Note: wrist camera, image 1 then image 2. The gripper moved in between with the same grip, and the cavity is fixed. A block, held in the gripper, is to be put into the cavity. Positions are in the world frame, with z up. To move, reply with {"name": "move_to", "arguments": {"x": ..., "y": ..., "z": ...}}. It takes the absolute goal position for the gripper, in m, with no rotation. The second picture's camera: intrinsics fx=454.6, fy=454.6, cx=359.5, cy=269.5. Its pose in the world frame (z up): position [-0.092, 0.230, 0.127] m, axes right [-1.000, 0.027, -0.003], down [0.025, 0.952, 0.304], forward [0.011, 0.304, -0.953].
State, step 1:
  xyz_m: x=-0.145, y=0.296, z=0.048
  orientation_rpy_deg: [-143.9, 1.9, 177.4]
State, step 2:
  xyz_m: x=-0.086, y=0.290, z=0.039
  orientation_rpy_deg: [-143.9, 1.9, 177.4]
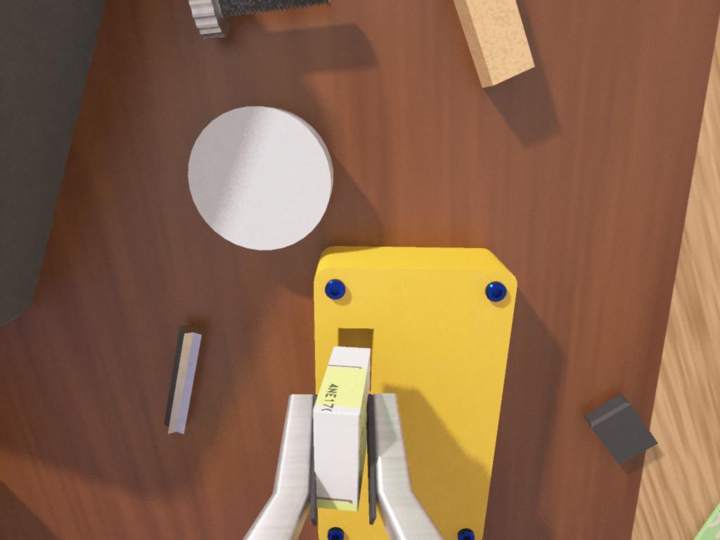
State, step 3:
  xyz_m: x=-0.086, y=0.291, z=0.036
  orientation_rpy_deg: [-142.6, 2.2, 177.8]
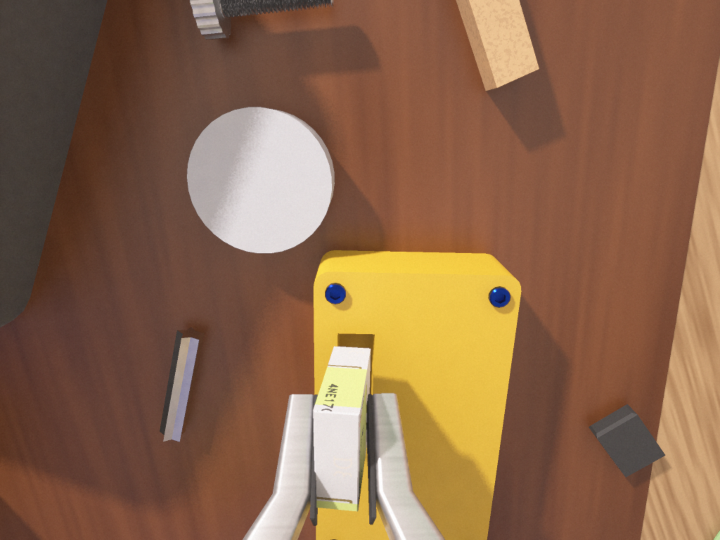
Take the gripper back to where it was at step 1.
{"name": "move_to", "arguments": {"x": -0.145, "y": 0.296, "z": 0.048}}

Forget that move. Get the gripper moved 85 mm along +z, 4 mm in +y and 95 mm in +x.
{"name": "move_to", "arguments": {"x": 0.009, "y": 0.295, "z": 0.121}}
